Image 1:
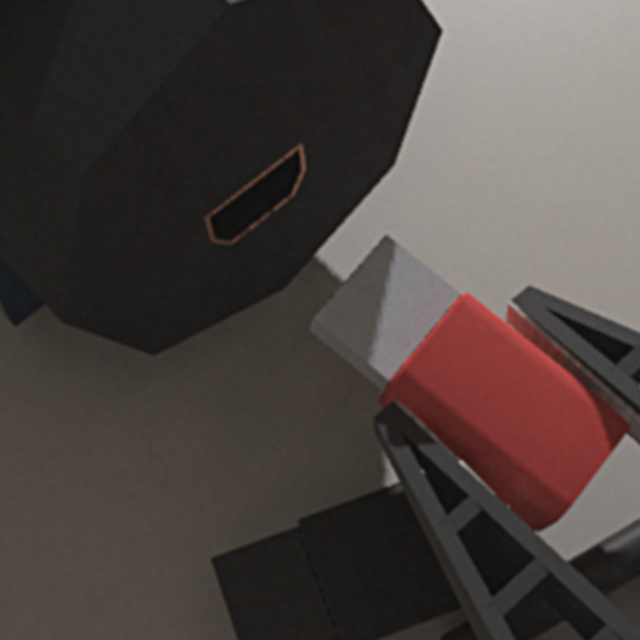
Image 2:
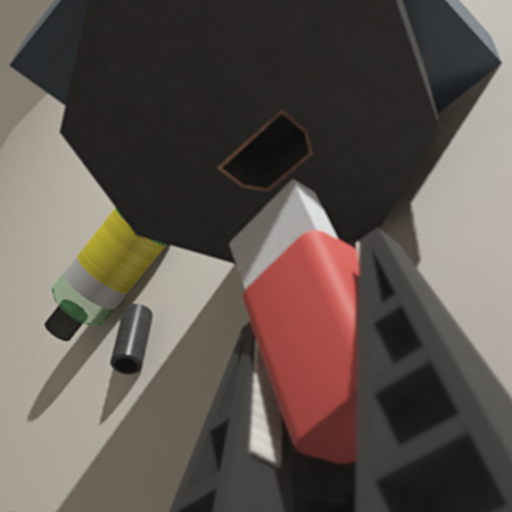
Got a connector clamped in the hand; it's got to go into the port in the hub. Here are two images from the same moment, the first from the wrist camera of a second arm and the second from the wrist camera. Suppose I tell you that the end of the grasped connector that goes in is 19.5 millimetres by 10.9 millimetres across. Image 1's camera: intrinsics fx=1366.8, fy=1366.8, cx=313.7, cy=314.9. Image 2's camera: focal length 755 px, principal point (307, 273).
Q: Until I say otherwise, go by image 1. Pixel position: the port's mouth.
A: (258, 200)

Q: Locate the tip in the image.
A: (345, 285)

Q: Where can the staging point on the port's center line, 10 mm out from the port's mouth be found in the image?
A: (295, 236)

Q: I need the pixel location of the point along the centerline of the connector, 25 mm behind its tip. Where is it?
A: (461, 379)

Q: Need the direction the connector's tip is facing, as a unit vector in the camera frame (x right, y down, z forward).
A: [-0.77, -0.63, 0.11]

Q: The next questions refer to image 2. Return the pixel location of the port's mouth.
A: (269, 156)

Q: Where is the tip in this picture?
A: (278, 221)

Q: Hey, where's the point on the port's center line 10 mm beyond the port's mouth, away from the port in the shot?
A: (268, 182)

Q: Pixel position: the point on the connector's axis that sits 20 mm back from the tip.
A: (307, 289)

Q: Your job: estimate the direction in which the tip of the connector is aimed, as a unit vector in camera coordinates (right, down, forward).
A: [-0.30, -0.69, 0.66]

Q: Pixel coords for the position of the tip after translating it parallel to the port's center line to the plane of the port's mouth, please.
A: (280, 161)

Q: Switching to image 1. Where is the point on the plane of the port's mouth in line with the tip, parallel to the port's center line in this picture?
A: (262, 206)

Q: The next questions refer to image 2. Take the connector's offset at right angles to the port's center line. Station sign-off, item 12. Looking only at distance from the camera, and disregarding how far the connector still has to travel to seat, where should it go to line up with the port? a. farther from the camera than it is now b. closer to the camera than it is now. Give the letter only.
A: b

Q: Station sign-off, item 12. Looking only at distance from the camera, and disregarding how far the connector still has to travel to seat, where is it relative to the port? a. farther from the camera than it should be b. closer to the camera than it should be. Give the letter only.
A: a

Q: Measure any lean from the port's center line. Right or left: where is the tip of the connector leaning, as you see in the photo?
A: left

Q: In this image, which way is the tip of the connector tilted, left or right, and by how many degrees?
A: Left, 17.3 degrees

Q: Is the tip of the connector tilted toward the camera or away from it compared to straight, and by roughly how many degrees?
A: Toward the camera, 2.4°

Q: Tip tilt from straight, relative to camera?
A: 2.4° toward the camera.
